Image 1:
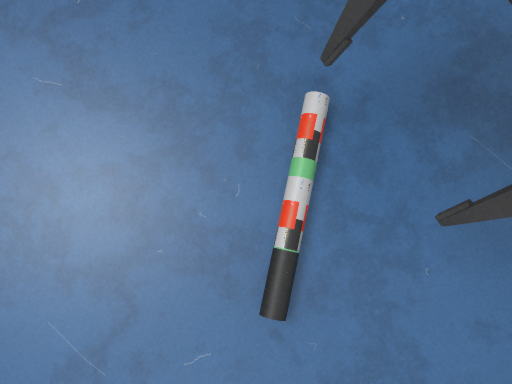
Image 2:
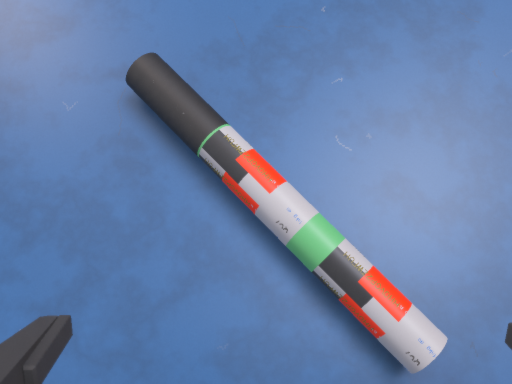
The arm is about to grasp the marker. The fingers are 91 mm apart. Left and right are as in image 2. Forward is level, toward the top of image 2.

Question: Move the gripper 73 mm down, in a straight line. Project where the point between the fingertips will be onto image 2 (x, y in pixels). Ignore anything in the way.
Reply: (271, 337)

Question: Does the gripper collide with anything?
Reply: Yes

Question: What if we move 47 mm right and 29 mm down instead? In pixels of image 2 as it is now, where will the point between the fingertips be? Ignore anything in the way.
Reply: (453, 333)

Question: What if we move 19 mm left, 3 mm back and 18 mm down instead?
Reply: (206, 344)
